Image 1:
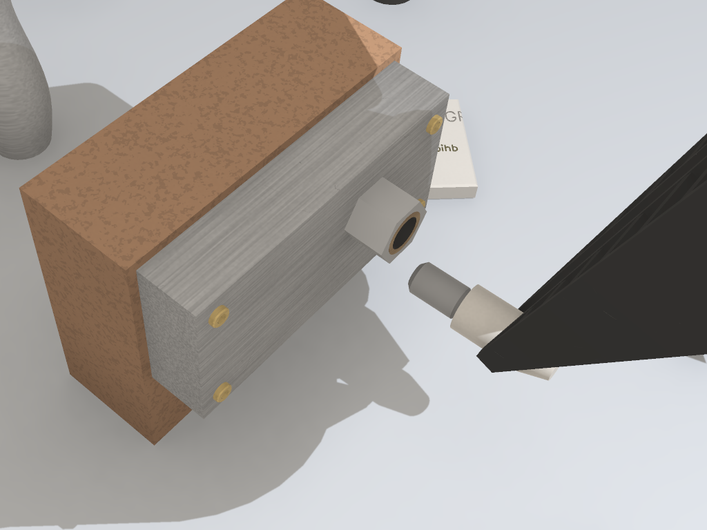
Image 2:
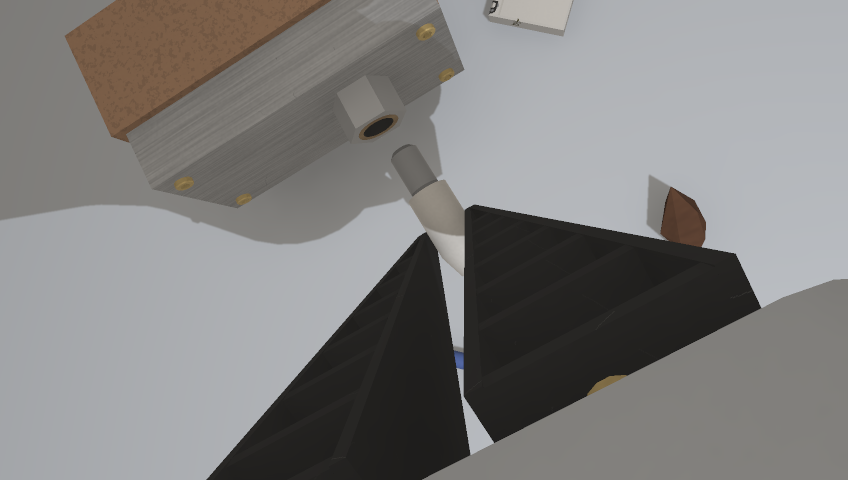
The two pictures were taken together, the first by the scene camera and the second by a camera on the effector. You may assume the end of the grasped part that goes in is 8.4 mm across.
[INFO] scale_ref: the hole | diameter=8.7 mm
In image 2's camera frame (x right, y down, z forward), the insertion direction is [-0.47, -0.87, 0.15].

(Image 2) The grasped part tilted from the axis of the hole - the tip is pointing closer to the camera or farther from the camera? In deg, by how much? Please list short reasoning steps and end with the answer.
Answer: If it were straight, the grasped part would be seen about 72° from end-on
It's seen about 73° from end-on
Its tail end leans 73 - 72 = 1° farther from the camera, so its tip points closer to the camera
Answer: closer, 1°

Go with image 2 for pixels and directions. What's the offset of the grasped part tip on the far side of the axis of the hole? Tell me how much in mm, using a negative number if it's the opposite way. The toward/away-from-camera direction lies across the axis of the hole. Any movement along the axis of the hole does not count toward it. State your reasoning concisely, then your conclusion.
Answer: Image 2: tip at [401, 150], hole at [378, 127]
Image 1: tip at [415, 274], hole at [404, 233]
Let g be the gap along the axis, d the offset away from image 2's camera, and s the offset to the right in image 2
s ≈ 2.4 mm
In image 2 it looks 8.5 mm out along the axis: 0.94 g + 0.35 d = 8.5
In image 1 it looks 6.6 mm across the axis (down is positive): 0.67 d - 0.74 s = 6.6
Solving: g = 4.4 mm, d = 12.5 mm
Answer: 12.5

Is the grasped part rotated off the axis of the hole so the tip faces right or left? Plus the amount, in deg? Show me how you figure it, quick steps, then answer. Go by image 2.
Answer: Tip at [401, 150]
30 mm back along its center line: [457, 240]
If it were straight, that would be at [452, 243]
The difference has a component of 5.5 px right
At about 3.67 px/mm, that's 5.5 / 3.67 = 1.5 mm
Its tail end leans asin(1.5 / 30) = 3° that way, so its tip points left
Answer: left, 3°
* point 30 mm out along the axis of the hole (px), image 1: [513, 306]
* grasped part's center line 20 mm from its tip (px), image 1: [486, 320]
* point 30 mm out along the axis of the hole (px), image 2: [433, 227]
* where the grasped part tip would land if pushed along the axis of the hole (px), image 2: [394, 137]
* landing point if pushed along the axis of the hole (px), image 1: [400, 264]
